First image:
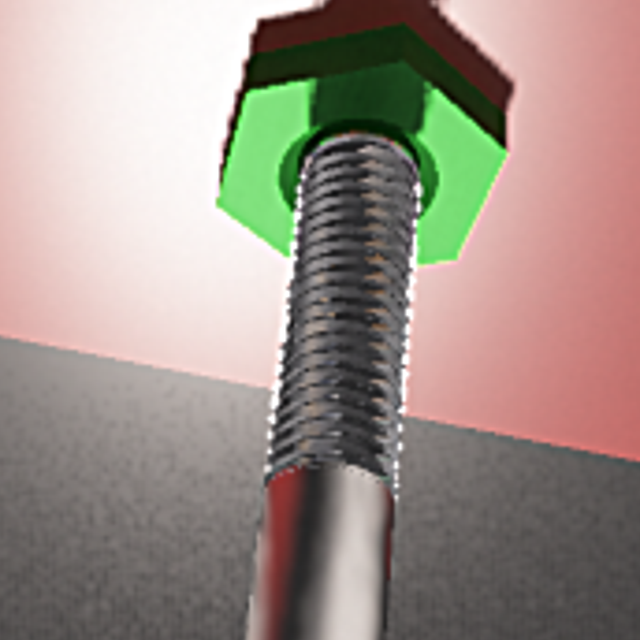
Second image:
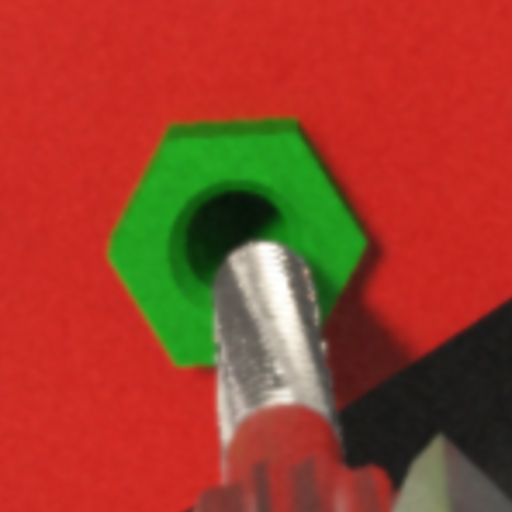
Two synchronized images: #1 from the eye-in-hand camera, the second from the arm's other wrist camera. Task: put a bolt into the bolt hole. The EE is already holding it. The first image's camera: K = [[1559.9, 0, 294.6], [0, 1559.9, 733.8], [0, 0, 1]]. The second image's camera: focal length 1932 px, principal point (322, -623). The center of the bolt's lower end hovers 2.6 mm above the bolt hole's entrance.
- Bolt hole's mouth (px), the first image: (358, 181)
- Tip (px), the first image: (360, 176)
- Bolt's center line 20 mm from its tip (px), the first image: (337, 418)
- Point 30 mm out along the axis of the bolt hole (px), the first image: (344, 552)
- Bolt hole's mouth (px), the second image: (237, 249)
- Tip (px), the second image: (262, 291)
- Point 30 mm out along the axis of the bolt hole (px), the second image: (235, 451)
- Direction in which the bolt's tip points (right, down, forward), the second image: [-0.08, 0.05, 1.00]
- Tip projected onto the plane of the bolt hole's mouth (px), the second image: (262, 276)
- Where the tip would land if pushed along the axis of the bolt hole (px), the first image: (361, 147)

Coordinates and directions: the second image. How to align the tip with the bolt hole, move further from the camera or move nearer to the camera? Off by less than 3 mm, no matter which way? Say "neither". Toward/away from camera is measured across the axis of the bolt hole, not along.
neither

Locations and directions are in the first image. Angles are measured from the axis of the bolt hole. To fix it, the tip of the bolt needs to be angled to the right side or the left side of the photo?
It needs to be angled to the left side.

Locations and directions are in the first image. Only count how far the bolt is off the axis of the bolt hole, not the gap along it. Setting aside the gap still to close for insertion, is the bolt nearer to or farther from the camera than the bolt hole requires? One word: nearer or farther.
nearer

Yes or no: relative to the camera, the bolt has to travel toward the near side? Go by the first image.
No
